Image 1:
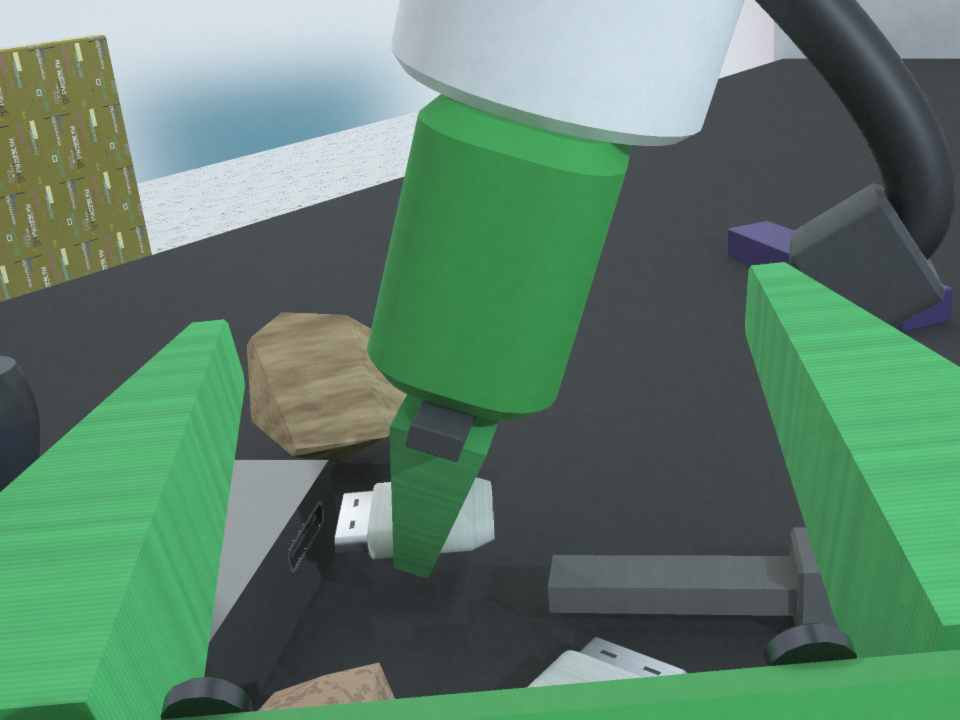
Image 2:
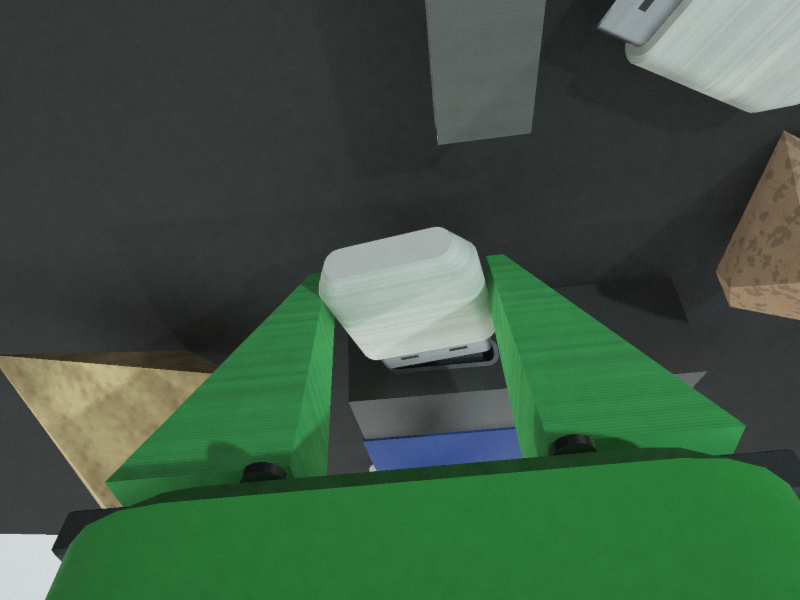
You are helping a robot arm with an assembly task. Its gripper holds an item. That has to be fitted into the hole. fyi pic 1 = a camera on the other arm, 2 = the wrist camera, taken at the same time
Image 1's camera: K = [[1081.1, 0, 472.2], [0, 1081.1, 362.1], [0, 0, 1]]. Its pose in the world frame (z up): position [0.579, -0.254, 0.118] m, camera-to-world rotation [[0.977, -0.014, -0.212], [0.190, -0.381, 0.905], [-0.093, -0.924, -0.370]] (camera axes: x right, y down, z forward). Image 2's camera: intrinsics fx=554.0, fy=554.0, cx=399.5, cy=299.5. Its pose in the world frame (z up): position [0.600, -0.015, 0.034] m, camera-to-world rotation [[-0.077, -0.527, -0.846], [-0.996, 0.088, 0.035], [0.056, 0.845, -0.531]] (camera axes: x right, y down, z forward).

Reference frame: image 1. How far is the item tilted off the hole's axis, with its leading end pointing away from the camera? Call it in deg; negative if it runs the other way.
-9
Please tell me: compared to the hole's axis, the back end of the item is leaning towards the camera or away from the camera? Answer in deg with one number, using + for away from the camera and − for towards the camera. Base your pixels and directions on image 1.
9
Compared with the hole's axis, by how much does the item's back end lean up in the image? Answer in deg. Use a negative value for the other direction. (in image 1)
6
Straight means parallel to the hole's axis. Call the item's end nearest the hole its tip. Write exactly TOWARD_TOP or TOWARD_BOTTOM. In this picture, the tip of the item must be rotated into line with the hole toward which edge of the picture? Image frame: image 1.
TOWARD_TOP
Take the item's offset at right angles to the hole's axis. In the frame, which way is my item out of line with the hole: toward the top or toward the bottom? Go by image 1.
top
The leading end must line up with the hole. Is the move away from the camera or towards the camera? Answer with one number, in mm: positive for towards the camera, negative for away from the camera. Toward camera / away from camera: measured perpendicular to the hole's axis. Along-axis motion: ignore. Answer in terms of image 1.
-0.6
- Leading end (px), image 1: (340, 523)
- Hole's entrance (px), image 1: (306, 535)
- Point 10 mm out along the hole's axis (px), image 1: (342, 536)
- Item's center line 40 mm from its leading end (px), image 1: (490, 509)
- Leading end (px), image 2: (436, 350)
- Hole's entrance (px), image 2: (441, 355)
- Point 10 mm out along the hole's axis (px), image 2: (441, 337)
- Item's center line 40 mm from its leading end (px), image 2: (386, 254)
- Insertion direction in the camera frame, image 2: [0.09, 0.53, 0.85]
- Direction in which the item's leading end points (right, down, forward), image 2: [0.27, 0.50, 0.82]
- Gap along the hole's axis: 9.4 mm
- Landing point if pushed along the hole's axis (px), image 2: (437, 367)
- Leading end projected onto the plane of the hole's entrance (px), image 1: (306, 522)
